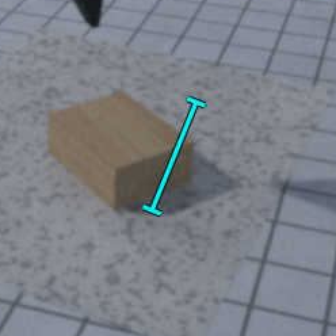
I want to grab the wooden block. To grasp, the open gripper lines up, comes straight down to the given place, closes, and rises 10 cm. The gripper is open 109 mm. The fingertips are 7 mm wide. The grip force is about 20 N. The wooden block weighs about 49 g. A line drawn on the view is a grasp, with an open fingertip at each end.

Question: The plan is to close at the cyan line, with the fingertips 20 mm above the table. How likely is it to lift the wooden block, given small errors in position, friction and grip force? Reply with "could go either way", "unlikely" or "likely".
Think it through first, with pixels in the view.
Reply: Open fingertips: (152, 210) and (196, 102)
Way in: clear.
The fingers overlap it by 5 mm from their tips.
They meet a corner or a slope.
That's too steep for friction to hold.
Answer: unlikely
